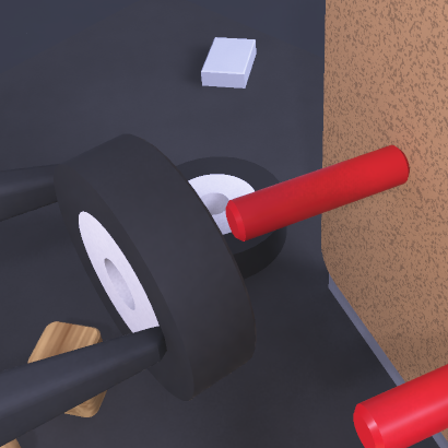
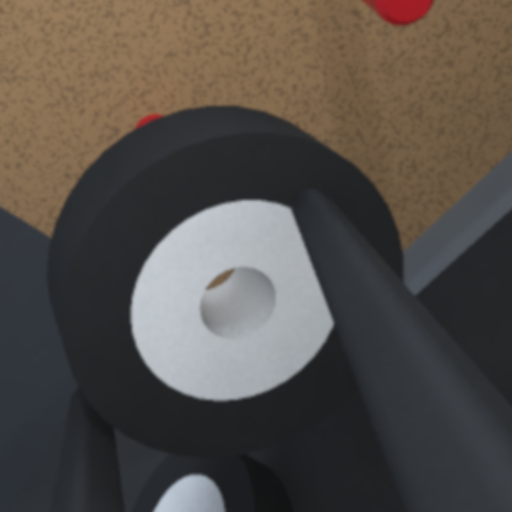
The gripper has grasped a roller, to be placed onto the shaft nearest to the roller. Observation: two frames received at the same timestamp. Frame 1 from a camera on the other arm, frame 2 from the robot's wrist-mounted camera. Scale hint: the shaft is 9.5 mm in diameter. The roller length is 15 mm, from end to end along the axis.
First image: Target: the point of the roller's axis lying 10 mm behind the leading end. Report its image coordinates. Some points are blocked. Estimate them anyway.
(140, 272)
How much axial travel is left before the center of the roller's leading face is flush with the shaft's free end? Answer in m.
0.0130 m
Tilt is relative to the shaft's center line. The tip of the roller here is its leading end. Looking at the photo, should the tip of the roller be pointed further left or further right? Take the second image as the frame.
It should be pointed further right.
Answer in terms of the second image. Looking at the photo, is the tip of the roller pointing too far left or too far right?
It's pointing too far left.
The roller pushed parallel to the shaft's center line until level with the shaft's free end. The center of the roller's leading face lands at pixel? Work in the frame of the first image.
(239, 228)
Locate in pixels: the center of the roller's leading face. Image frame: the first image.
(181, 248)
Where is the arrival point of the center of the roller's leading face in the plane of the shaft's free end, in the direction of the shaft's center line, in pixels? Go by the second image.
(191, 214)
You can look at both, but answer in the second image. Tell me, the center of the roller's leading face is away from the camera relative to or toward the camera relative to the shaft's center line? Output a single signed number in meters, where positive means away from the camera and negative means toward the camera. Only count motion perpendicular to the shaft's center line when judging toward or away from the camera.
-0.0042
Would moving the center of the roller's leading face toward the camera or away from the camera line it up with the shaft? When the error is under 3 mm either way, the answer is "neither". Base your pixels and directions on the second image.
Away
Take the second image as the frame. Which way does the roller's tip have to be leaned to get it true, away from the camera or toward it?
Toward
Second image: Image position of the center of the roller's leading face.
(204, 258)
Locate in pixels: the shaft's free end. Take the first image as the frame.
(232, 222)
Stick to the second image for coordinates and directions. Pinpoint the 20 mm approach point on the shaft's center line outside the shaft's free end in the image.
(204, 309)
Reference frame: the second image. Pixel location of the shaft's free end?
(184, 237)
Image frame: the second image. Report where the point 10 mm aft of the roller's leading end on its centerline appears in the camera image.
(226, 287)
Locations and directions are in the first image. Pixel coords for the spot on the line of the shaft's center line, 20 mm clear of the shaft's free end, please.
(144, 253)
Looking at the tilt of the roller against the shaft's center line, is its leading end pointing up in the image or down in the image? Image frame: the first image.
Up
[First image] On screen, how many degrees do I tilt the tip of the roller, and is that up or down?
10°, down
